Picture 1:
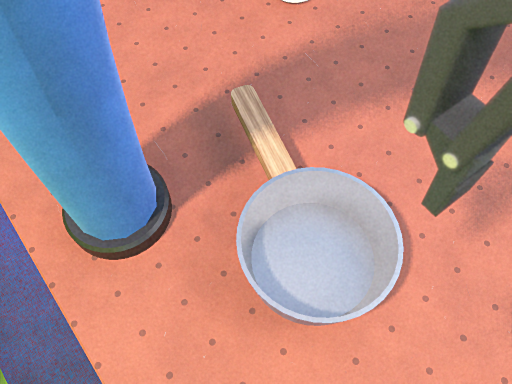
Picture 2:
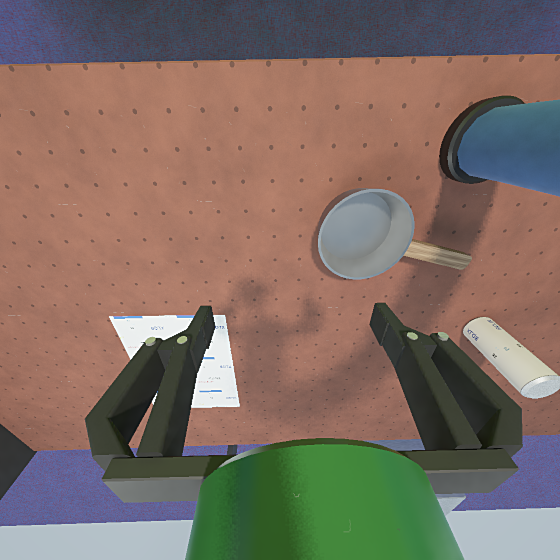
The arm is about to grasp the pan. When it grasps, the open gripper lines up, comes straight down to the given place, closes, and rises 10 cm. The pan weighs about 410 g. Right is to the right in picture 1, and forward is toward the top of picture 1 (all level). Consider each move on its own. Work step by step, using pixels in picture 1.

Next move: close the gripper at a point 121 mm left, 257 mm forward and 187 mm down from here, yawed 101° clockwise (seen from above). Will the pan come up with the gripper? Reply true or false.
Open fingertips: [180, 103] and [275, 68]
Their height above the table: 34 mm
Way in: clear.
Between the pads: nothing. They close 4 mm to the side of it.
Answer: false

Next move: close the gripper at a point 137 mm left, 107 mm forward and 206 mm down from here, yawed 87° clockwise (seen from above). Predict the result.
Open fingertips: [157, 279] and [252, 208]
Their height above the table: 14 mm
Way in: a finger hits the pan at [258, 196].
Answer: A finger hits the pan on the way in.
